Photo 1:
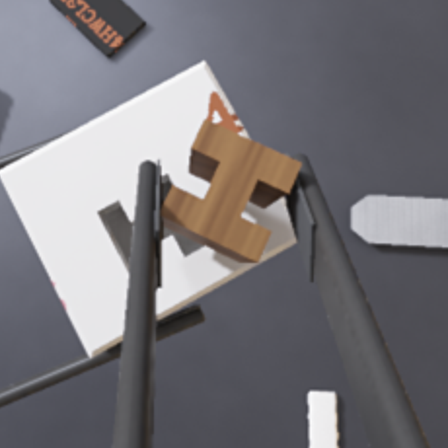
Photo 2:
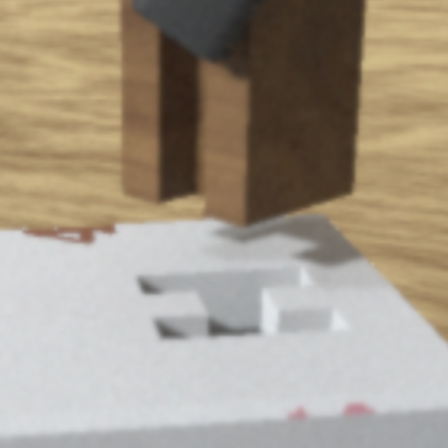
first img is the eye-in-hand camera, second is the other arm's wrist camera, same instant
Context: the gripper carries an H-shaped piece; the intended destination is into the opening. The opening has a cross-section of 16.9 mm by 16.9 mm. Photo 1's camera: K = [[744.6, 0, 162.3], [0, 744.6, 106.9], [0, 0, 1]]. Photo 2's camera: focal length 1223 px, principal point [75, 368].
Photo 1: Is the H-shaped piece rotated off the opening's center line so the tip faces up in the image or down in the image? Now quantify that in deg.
0.1° down
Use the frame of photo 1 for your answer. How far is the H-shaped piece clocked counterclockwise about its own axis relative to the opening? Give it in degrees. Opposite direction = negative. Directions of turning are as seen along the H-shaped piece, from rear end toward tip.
+36.1
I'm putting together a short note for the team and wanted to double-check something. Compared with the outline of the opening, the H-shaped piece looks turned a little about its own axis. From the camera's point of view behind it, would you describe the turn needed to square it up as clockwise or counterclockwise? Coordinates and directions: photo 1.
Clockwise
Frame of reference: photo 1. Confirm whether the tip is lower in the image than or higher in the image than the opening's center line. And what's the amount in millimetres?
4 mm higher
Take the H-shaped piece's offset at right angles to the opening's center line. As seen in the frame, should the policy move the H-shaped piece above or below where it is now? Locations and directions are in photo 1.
Below
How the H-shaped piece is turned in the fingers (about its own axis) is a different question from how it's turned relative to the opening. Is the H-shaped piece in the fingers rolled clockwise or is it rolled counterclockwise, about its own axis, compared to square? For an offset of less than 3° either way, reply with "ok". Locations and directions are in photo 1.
clockwise
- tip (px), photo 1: [219, 205]
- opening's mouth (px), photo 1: [151, 228]
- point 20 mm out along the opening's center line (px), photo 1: [146, 223]
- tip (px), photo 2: [237, 194]
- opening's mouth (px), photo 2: [236, 300]
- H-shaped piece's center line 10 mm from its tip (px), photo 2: [239, 96]
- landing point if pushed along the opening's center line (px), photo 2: [235, 252]
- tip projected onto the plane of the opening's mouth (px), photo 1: [217, 208]
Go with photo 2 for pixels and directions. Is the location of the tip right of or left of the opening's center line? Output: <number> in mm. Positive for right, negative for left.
0
